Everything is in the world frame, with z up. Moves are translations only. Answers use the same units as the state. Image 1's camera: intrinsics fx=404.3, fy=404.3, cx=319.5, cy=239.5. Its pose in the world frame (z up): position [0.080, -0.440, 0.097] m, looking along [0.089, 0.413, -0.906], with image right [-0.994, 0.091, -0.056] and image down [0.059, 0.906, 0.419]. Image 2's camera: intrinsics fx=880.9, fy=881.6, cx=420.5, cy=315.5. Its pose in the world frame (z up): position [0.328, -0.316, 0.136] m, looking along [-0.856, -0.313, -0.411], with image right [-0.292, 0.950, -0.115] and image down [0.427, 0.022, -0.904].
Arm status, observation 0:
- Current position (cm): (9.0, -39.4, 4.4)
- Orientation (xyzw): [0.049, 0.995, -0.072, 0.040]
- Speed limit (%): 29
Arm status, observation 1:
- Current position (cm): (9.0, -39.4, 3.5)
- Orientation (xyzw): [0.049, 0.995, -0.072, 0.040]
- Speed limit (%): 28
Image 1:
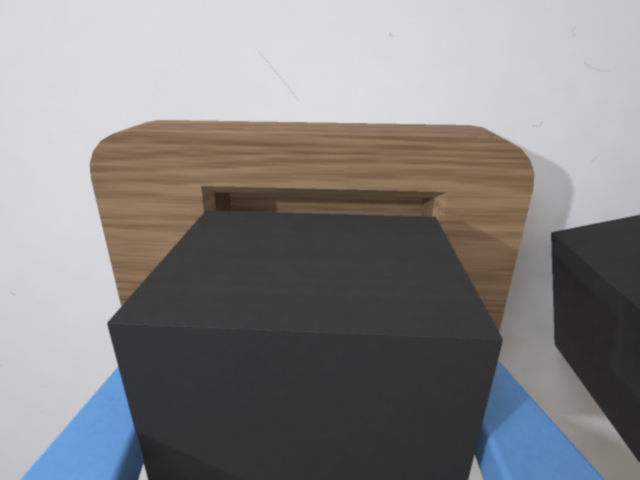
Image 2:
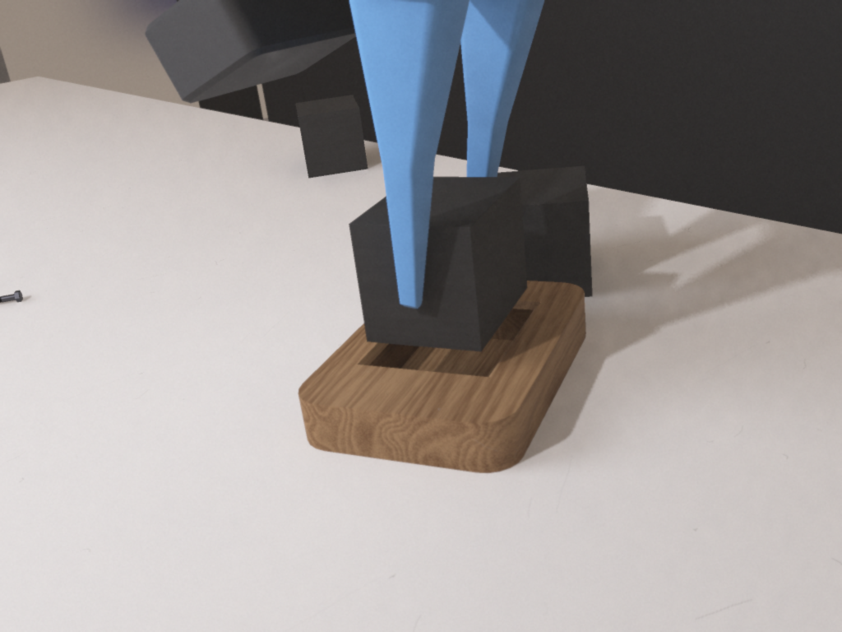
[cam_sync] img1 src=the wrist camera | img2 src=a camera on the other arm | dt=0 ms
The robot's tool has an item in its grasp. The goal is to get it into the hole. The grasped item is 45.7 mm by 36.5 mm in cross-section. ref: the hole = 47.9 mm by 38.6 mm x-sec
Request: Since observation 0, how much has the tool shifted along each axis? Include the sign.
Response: (0.0, 0.0, -0.9)

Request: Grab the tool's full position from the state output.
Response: (9.0, -39.4, 3.5)

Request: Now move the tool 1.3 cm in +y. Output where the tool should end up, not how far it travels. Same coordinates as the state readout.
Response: (9.0, -38.1, 3.5)
